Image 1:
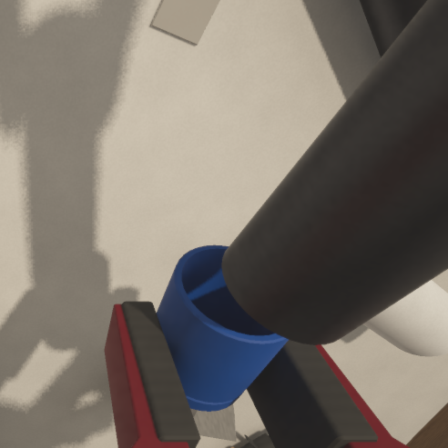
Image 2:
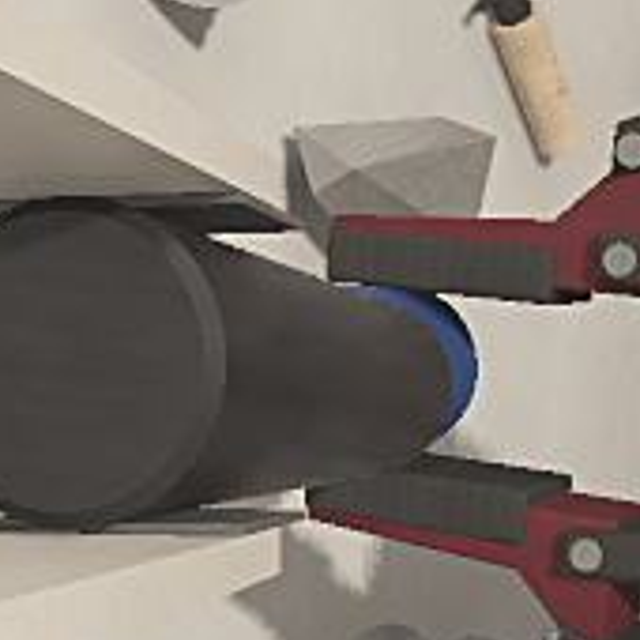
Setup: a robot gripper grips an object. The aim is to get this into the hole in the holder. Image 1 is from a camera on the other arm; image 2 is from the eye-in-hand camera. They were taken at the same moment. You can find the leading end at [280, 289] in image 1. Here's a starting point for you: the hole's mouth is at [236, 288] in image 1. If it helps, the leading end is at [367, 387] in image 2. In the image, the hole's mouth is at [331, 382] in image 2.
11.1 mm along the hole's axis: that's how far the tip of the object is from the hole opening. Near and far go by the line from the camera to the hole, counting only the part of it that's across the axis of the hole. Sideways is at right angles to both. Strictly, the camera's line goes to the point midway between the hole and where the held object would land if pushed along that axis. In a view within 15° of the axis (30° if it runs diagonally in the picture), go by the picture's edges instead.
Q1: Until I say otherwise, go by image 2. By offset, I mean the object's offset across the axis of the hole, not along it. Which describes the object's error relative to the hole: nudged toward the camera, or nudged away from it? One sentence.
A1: It's nudged toward the camera.
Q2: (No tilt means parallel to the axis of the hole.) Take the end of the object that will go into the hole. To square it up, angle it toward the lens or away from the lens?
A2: Toward the lens
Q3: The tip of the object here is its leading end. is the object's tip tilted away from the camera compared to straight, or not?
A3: yes
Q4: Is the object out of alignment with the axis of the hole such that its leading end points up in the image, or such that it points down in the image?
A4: down
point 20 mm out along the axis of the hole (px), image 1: [273, 226]
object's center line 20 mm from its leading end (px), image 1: [352, 223]
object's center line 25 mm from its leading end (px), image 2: [327, 384]
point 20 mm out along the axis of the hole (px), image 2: [285, 393]
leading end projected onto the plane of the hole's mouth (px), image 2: [389, 381]
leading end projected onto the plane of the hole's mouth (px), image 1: [257, 321]
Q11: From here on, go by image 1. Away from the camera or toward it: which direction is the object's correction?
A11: Away from the camera.
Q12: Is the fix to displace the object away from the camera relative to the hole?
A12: Yes
